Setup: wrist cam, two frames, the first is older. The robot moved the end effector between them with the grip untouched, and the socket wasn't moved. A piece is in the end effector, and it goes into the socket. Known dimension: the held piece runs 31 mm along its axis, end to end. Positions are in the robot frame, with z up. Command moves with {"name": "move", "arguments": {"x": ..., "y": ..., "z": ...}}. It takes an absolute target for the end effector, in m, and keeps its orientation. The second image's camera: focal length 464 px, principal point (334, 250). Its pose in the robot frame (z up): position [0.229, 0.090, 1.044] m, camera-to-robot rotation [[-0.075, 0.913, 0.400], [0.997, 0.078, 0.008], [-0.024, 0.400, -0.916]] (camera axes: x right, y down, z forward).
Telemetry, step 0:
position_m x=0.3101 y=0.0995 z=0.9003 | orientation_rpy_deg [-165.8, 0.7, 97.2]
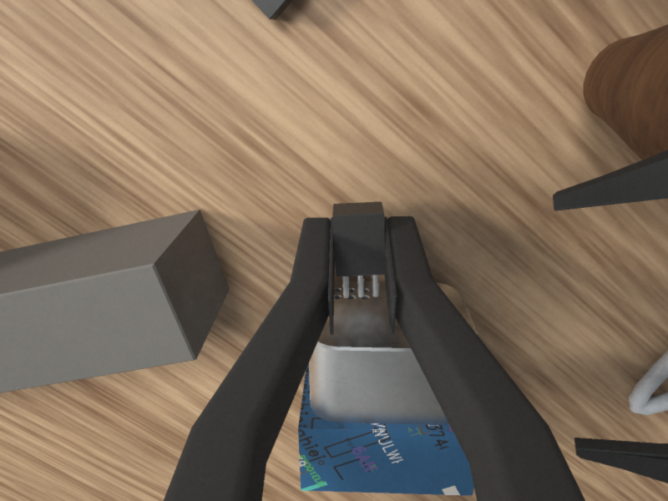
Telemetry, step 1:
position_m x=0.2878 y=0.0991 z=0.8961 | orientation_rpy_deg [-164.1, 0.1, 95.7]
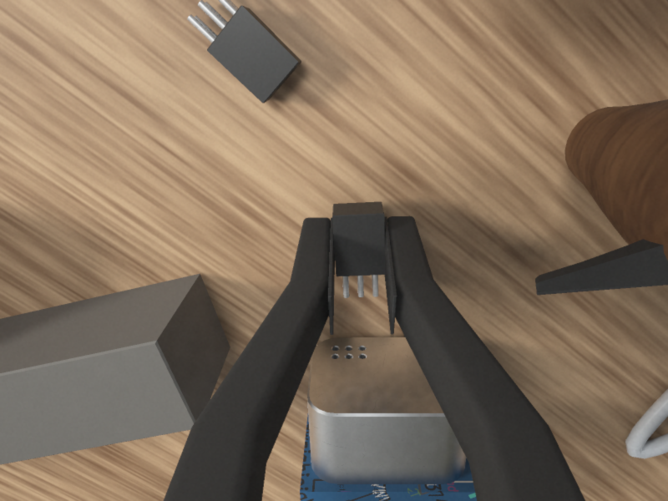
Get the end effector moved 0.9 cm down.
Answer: {"name": "move", "arguments": {"x": 0.2878, "y": 0.0991, "z": 0.8871}}
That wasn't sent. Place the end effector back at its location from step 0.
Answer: {"name": "move", "arguments": {"x": 0.3101, "y": 0.0995, "z": 0.9003}}
